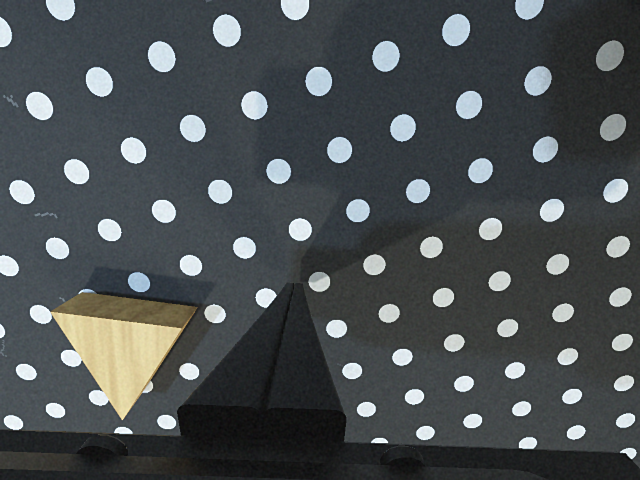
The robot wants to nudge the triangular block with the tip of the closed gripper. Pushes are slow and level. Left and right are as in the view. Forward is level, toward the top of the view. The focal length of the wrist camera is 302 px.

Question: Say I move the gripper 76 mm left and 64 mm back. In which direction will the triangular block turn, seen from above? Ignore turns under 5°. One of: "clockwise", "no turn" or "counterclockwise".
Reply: no turn
